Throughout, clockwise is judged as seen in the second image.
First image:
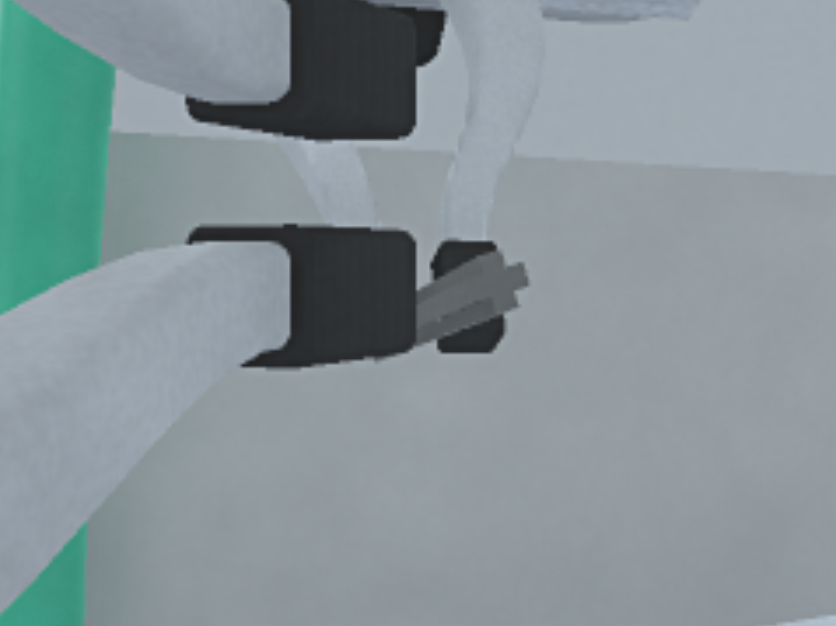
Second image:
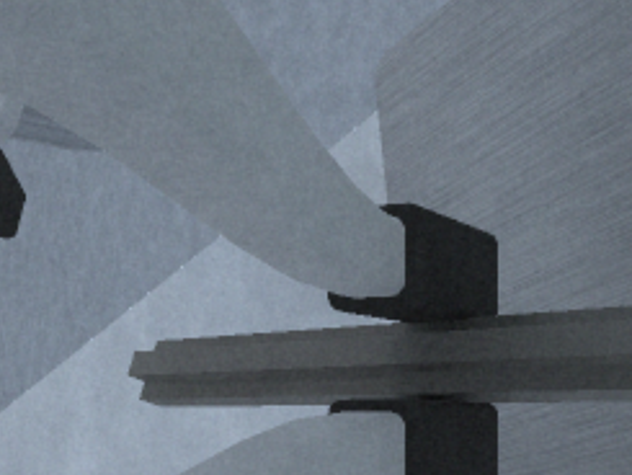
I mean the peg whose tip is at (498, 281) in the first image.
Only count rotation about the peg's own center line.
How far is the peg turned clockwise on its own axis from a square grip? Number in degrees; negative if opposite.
17

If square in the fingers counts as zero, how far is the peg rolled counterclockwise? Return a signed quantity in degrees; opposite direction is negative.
-17
